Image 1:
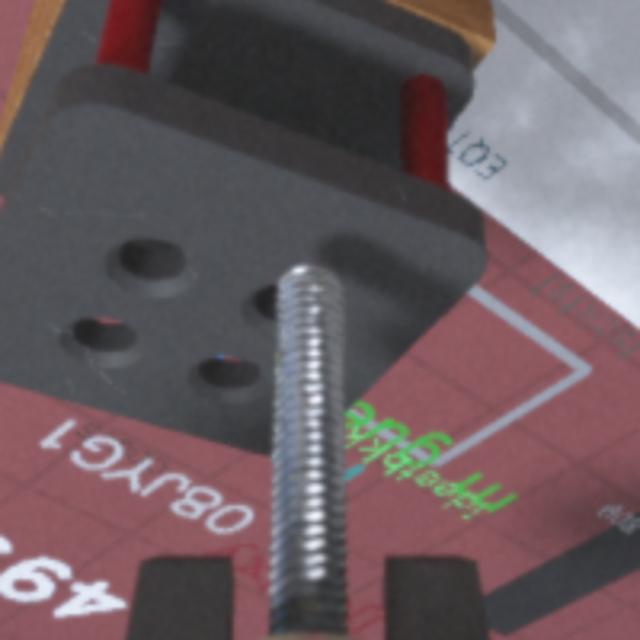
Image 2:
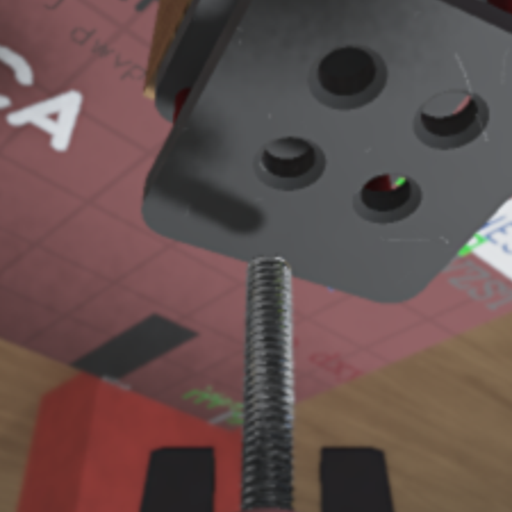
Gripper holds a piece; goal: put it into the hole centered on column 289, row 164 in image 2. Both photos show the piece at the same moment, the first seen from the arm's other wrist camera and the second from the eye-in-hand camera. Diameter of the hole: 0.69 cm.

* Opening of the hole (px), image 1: [285, 312]
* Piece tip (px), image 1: [310, 285]
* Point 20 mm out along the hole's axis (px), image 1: [273, 490]
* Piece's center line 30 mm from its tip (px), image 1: [308, 600]
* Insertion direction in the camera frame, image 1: [0.03, -0.76, 0.65]
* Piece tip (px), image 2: [268, 267]
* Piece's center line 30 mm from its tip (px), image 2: [267, 485]
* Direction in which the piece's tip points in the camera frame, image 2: [0.00, -0.73, 0.68]
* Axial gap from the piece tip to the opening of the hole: 6.2 mm
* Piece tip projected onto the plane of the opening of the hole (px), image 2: [267, 233]
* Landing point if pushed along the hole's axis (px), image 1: [313, 232]

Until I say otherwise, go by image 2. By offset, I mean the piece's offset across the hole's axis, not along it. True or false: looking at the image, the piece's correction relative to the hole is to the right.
True

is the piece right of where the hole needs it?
no

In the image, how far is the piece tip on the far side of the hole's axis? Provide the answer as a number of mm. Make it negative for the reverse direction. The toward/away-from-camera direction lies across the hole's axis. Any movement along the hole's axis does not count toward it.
12.5

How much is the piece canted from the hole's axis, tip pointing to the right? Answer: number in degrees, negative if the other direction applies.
2

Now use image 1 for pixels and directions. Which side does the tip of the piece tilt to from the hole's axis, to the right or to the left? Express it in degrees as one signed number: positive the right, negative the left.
-2

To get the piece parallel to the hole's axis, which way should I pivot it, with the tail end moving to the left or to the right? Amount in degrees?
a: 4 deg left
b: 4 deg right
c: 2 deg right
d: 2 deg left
d
